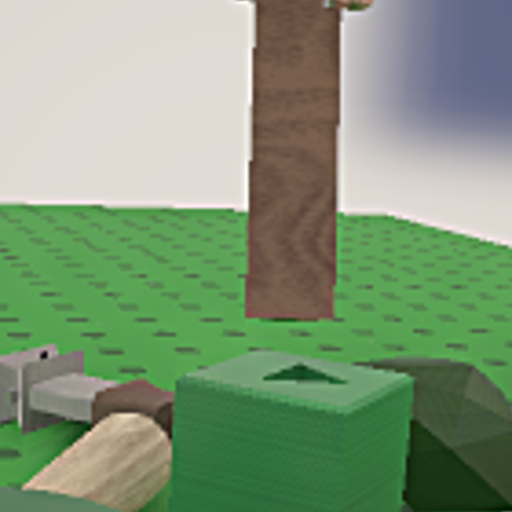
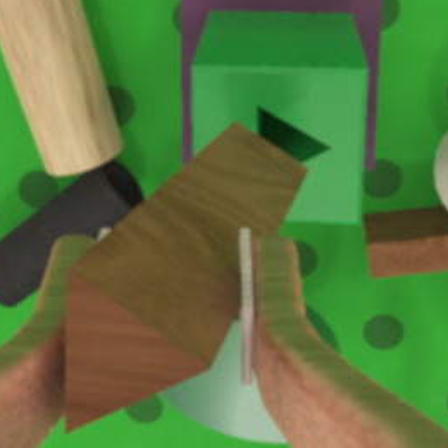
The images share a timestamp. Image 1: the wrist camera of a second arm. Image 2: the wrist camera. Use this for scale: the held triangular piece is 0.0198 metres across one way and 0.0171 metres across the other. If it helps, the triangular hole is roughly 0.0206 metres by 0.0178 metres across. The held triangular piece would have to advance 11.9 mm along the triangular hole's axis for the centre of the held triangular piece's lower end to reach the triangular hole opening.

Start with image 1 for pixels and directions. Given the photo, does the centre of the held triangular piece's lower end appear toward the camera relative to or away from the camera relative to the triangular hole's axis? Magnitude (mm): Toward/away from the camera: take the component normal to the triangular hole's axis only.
away, 2 mm
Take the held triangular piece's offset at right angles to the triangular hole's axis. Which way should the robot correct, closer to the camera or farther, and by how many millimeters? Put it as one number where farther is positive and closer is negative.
-2 mm
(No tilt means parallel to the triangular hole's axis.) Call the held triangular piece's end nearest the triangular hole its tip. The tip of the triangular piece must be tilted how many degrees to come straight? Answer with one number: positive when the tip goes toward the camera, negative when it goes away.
-13°
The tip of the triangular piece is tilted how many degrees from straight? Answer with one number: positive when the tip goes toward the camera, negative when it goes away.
+13°
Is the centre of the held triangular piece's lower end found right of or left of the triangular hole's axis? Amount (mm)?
left, 5 mm
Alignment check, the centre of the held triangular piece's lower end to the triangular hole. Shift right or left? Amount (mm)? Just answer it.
right, 5 mm
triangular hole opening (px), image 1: [303, 375]
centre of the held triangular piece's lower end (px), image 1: [287, 319]
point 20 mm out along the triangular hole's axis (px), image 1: [310, 287]
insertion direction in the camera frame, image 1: [-0.07, 0.98, 0.17]
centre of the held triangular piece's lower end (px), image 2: [258, 165]
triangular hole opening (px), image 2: [281, 146]
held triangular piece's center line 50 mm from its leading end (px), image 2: [211, 227]
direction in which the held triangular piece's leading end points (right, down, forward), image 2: [0.20, -0.07, 0.98]
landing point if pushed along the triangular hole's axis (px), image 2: [260, 145]
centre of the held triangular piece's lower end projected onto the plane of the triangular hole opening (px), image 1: [283, 371]
